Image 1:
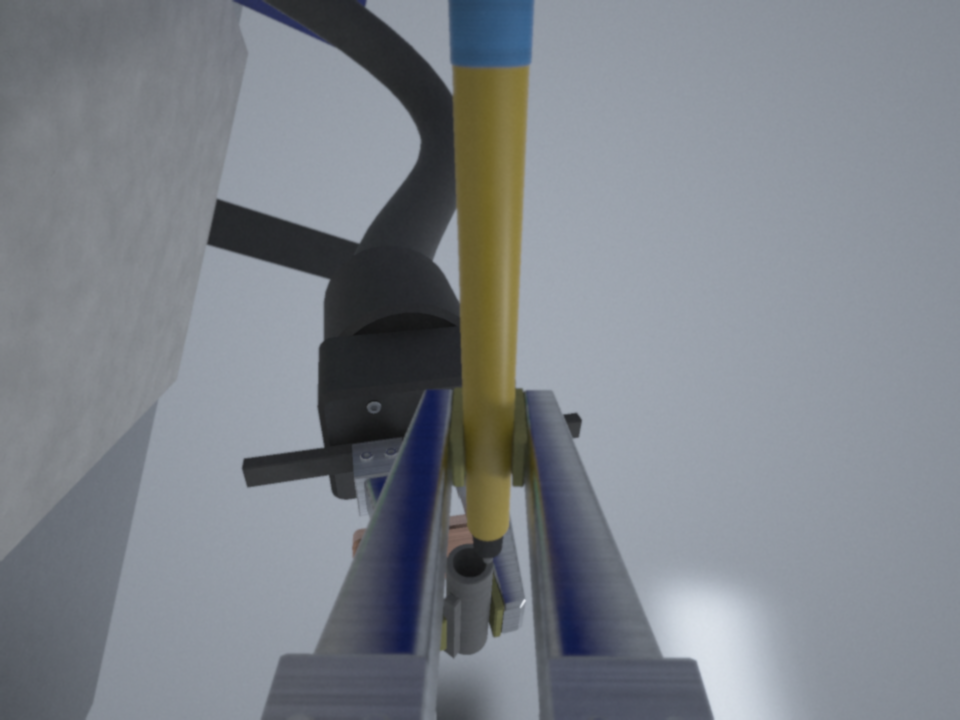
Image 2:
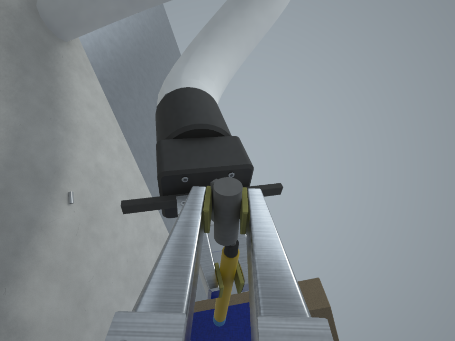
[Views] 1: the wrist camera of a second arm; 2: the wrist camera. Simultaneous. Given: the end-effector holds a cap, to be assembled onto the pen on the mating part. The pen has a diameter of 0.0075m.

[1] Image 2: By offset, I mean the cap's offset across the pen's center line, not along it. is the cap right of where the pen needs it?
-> no
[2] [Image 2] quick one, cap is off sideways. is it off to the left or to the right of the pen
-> to the left
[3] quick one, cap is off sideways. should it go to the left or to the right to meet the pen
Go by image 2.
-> to the right
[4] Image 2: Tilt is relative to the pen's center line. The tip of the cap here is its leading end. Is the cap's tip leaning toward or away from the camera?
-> It's leaning toward the camera.
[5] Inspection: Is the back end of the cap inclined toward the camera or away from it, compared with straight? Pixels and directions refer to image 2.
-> The back end is inclined 2° away from the camera.
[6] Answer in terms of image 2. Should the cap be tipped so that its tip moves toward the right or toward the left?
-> Its tip should move toward the left.
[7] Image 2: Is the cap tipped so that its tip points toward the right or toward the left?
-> Its tip points toward the right.
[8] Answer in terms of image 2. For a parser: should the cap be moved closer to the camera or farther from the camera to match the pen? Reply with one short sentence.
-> It should be moved farther from the camera.
